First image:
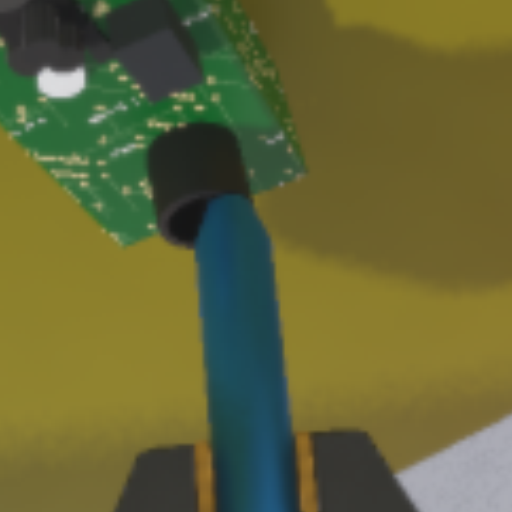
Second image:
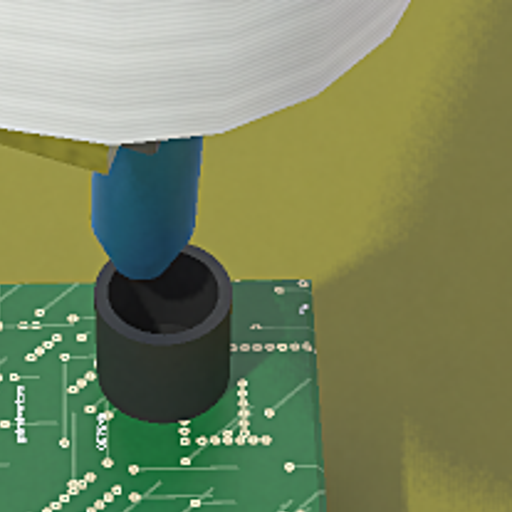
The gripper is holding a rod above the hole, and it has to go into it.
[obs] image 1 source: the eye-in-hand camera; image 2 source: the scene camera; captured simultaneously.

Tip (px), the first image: x=229, y=206
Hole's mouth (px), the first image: x=206, y=220
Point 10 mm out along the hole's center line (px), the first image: x=220, y=282
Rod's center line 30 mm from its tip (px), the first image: x=250, y=423
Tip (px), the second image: x=140, y=255
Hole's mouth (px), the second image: x=163, y=291
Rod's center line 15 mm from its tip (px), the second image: x=146, y=160
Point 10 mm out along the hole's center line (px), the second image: x=162, y=219
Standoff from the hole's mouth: 1 mm
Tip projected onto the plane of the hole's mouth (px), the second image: x=140, y=260
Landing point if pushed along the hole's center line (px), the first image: x=228, y=201

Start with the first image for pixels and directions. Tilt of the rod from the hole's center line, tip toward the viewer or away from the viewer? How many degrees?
Toward, 4°

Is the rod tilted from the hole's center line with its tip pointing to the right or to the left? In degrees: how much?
Right, 7°

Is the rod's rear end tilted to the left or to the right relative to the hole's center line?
Left

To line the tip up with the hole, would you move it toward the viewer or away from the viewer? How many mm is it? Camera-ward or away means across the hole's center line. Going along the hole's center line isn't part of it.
Away, 3 mm

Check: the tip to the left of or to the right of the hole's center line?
Right

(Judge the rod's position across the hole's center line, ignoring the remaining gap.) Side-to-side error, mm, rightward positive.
3 mm

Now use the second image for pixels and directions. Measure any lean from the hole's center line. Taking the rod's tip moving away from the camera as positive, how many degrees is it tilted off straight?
8°

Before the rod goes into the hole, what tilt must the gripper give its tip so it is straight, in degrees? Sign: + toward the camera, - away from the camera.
+8°
